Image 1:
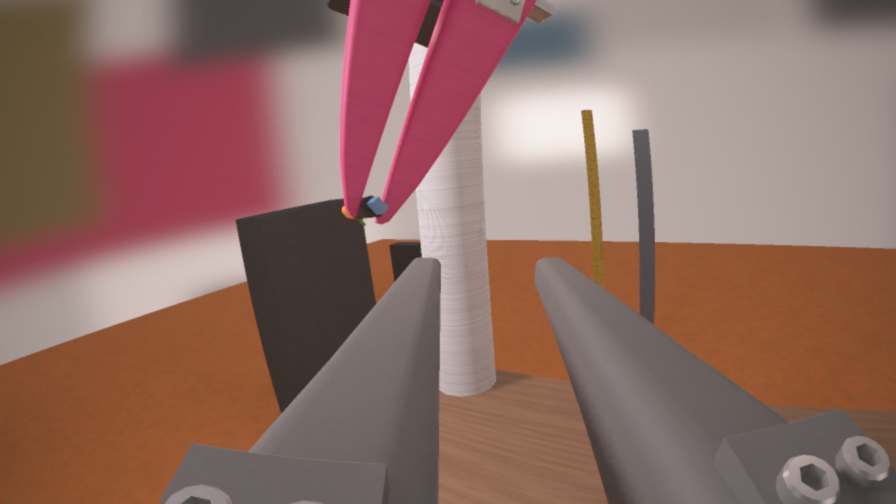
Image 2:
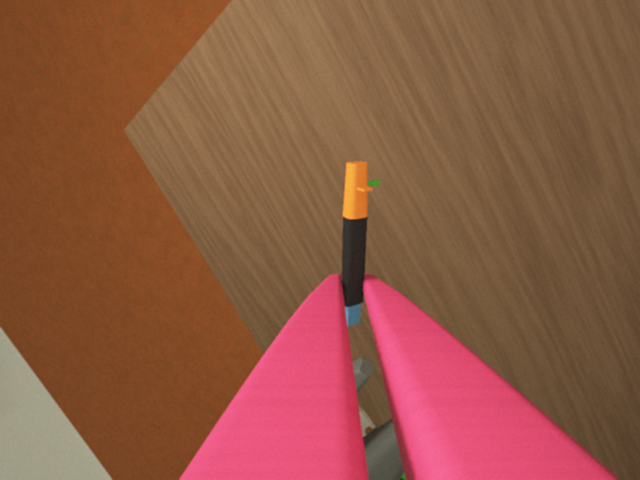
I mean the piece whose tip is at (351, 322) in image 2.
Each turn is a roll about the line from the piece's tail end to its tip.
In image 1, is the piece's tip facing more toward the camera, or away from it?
toward

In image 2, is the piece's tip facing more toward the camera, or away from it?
away

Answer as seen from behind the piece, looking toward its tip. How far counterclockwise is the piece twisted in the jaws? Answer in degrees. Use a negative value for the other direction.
29.8

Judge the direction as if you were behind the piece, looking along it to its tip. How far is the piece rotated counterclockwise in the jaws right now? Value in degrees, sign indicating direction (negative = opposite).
29.8

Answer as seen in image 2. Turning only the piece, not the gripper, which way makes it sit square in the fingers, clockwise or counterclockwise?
clockwise

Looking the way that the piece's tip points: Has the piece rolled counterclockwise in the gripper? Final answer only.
yes
